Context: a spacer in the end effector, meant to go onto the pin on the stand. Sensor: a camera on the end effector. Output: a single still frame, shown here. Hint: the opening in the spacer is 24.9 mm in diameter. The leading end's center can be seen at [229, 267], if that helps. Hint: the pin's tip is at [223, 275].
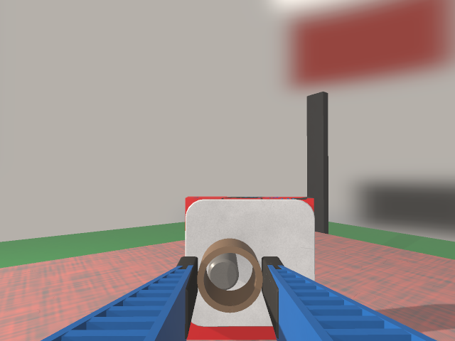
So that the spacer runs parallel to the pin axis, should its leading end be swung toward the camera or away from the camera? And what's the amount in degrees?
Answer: toward, 1 degree
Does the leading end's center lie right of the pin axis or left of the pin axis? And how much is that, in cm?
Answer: right, 0.3 cm
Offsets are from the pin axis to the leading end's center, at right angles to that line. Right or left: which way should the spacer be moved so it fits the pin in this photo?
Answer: left
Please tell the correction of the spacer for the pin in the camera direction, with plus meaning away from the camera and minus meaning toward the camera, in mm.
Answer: +5 mm
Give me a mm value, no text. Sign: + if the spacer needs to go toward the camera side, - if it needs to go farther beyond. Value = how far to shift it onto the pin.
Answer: -5
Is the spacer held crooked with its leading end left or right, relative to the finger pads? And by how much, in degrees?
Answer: 0 degrees
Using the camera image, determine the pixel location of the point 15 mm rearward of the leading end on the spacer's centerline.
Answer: [229, 277]
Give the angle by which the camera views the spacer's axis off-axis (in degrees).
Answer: 18 degrees
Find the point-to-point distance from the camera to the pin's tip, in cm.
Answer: 15.7 cm
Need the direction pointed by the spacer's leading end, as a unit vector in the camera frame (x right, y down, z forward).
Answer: [0.00, 0.04, 1.00]
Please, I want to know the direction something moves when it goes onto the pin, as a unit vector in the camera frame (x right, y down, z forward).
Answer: [-0.01, 0.02, 1.00]
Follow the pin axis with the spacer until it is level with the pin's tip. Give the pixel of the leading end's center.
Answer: [229, 265]
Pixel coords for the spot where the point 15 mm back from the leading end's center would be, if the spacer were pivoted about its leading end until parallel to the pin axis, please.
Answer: [230, 277]
